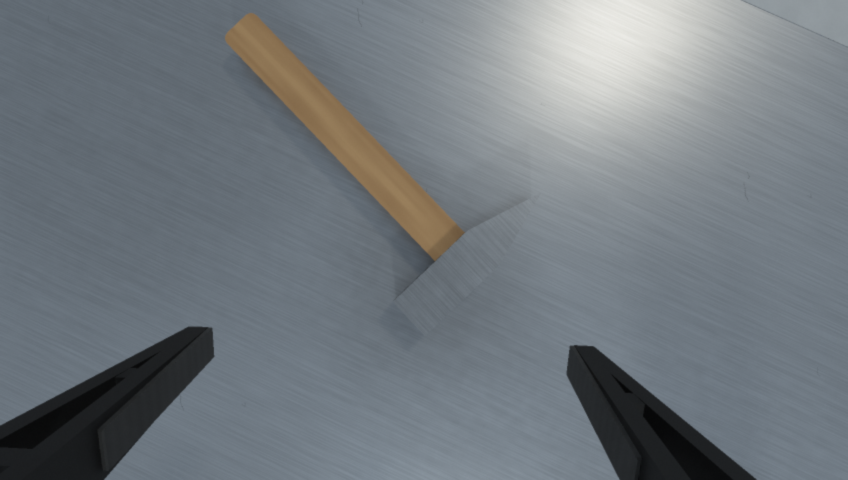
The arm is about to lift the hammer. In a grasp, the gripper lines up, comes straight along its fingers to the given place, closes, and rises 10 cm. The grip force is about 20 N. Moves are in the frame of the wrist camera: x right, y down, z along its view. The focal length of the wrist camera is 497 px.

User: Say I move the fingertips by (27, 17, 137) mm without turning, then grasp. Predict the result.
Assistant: It slips out as the fingers close.
